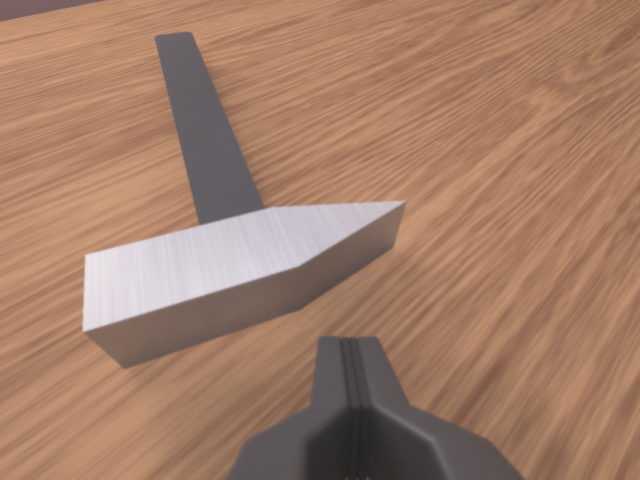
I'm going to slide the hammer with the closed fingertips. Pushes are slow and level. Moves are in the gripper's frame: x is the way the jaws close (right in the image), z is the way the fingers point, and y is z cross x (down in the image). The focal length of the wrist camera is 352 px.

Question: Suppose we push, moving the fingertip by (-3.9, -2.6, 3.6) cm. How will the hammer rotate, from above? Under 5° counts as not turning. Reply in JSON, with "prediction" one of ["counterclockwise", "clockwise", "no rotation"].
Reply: {"prediction": "no rotation"}

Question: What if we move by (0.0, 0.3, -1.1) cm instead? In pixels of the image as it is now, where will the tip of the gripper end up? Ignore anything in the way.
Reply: (351, 404)

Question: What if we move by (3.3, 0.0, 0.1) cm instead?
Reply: (459, 365)

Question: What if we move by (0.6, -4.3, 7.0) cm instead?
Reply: (349, 191)

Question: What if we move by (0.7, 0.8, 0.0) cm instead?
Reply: (369, 393)

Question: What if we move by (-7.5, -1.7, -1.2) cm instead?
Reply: (36, 334)
